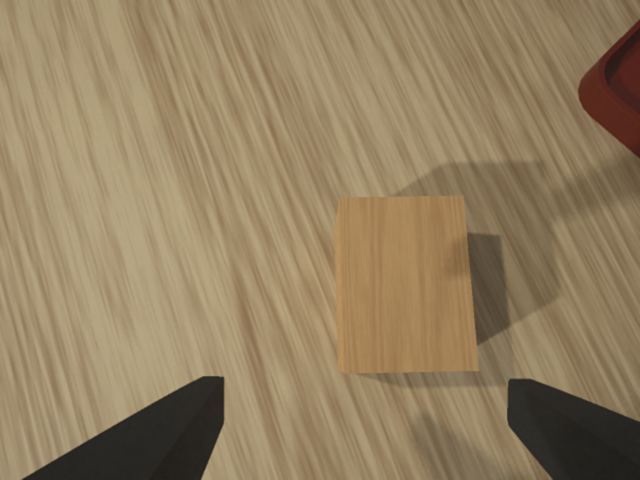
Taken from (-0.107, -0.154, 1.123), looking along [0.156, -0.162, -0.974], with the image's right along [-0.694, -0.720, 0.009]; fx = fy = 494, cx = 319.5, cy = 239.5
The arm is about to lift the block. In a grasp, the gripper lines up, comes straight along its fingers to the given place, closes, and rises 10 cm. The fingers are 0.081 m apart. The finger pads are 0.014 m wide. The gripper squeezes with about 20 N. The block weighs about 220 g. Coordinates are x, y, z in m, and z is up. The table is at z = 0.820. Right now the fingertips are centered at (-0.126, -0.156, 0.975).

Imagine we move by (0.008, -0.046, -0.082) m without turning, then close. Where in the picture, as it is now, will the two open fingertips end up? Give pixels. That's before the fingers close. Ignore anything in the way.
(319, 296) and (493, 298)

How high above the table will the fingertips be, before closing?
0.074 m

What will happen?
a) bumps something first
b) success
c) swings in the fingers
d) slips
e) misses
e

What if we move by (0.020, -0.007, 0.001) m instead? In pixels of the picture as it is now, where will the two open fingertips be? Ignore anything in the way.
(196, 331) and (472, 334)

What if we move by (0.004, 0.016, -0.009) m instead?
(181, 426) and (451, 428)

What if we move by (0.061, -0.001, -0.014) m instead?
(112, 254) and (356, 256)
